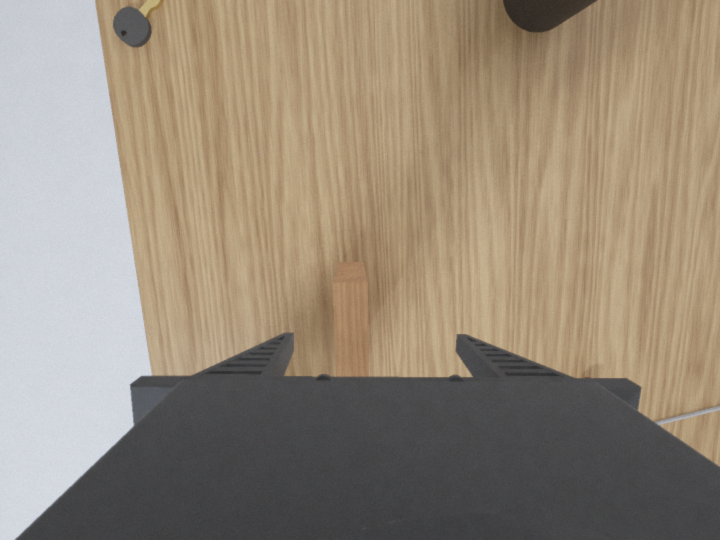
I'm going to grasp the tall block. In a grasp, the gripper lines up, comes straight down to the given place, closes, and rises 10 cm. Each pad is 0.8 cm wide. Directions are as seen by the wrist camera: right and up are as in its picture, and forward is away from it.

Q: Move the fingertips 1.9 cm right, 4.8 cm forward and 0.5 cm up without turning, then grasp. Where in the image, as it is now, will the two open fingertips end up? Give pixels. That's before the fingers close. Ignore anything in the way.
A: (343, 314) and (465, 315)

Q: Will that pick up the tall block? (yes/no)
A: no
